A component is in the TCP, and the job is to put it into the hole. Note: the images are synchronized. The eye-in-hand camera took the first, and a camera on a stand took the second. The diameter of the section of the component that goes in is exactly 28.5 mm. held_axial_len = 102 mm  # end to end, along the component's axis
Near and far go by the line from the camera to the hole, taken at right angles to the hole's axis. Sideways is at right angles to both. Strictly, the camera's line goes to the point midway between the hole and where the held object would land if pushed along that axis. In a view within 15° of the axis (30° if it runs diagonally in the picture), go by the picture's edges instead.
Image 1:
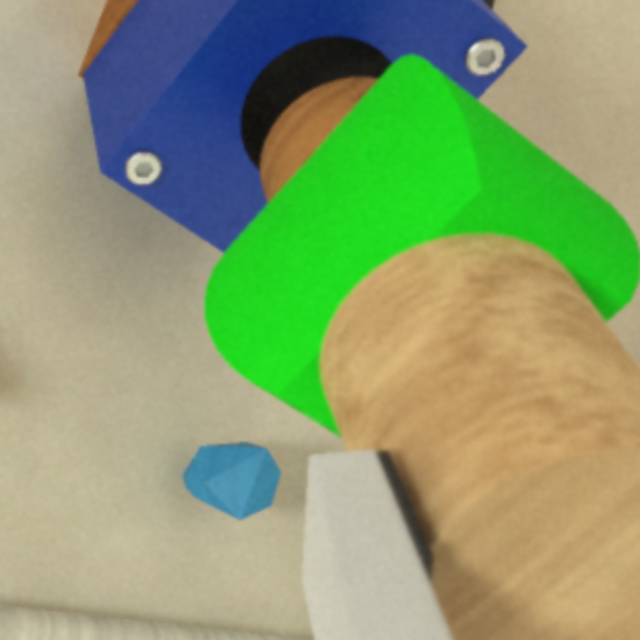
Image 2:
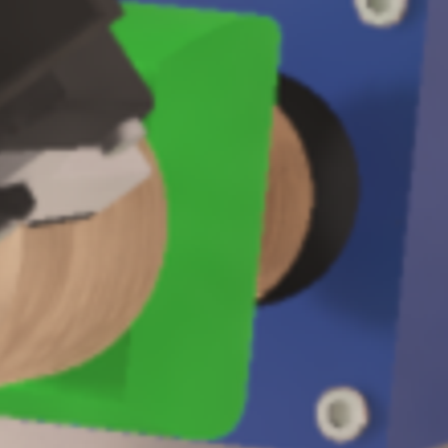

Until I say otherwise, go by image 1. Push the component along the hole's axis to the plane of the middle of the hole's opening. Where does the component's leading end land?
[321, 116]
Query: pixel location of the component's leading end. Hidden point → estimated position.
[344, 156]
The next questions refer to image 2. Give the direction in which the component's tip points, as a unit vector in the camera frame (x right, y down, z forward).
[0.21, 0.07, 0.97]
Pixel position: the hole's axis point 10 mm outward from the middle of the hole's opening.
[217, 190]
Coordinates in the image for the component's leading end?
[198, 193]
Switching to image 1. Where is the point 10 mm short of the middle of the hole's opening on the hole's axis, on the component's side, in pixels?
[334, 139]
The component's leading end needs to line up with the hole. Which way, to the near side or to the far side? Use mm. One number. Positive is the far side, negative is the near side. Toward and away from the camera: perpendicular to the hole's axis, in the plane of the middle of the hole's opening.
0
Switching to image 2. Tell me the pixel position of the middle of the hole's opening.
[244, 187]
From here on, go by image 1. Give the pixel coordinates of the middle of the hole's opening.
[321, 116]
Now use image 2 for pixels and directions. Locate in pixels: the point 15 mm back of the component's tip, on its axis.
[156, 199]
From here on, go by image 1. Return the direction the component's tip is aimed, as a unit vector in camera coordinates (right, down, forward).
[-0.01, -0.59, 0.81]
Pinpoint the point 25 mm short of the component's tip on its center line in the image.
[382, 226]
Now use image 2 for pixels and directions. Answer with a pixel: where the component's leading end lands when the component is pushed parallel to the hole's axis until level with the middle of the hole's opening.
[244, 187]
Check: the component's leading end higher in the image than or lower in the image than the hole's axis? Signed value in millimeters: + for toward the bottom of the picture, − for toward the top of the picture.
0
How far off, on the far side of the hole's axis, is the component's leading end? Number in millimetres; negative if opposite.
0
